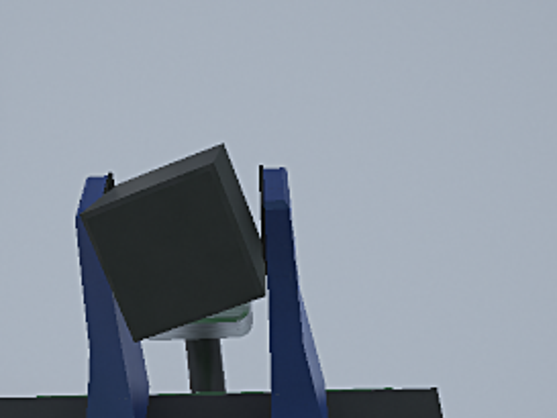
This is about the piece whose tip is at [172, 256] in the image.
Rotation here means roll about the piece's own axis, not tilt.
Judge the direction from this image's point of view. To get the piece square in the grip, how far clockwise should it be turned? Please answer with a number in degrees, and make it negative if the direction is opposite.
18
